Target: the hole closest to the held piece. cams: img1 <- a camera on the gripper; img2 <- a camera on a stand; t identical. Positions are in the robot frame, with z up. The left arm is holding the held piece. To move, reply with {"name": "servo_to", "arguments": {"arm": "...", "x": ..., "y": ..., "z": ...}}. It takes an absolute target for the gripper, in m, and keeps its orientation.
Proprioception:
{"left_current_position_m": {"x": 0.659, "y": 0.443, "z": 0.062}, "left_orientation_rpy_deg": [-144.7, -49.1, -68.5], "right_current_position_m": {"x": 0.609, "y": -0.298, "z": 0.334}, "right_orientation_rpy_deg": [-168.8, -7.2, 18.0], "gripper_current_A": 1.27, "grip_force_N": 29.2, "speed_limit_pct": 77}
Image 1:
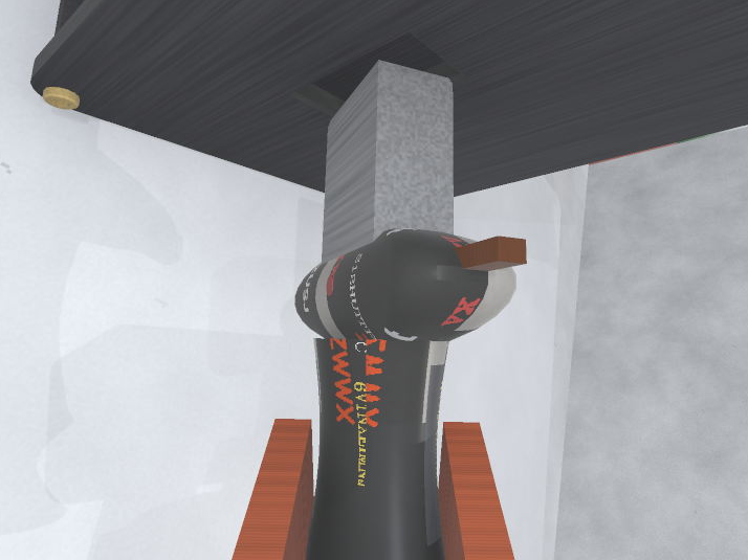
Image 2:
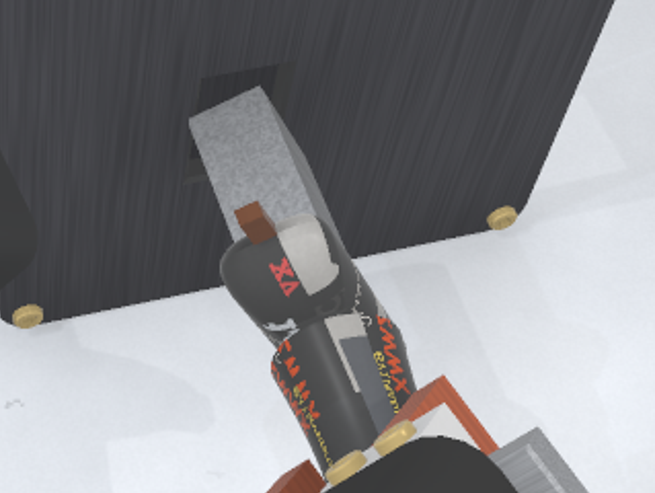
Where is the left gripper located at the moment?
{"x": 0.659, "y": 0.443, "z": 0.062}

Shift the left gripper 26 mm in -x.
{"name": "servo_to", "arguments": {"arm": "left", "x": 0.633, "y": 0.443, "z": 0.062}}
